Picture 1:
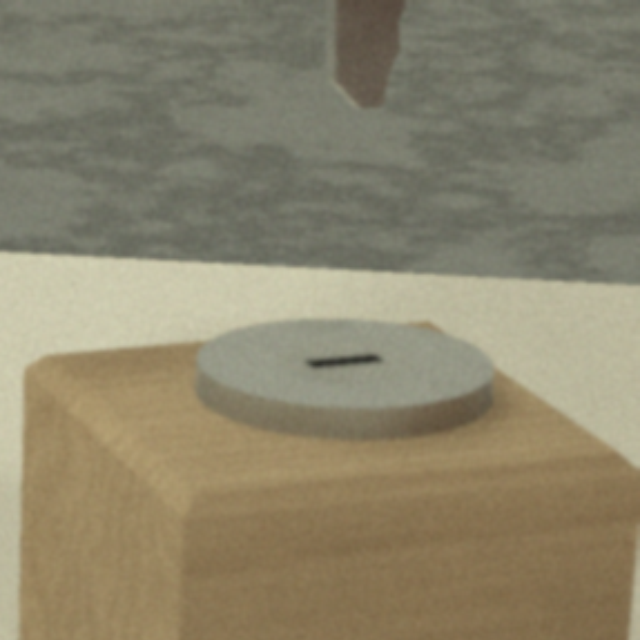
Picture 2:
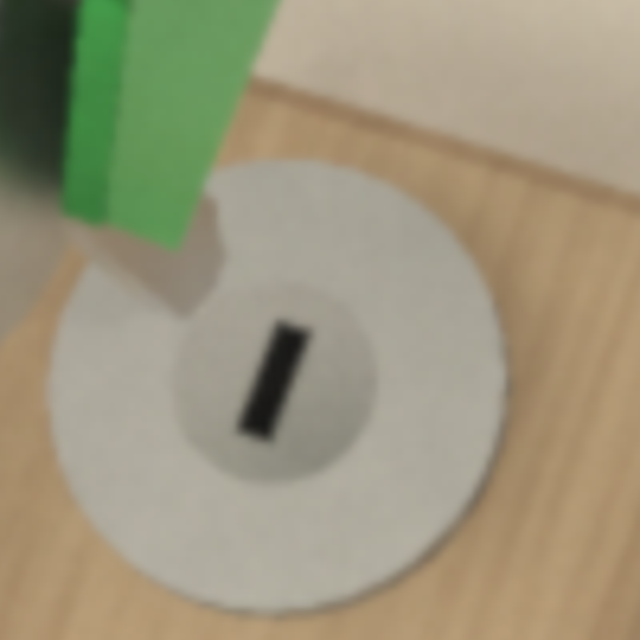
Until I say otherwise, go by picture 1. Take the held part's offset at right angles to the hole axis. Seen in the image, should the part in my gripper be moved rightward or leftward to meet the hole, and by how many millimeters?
Leftward, 0.9 mm

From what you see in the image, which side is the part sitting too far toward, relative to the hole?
The right

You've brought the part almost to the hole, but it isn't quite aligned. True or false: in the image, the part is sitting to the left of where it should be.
False

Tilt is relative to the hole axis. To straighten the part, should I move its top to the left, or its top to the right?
Top to the right
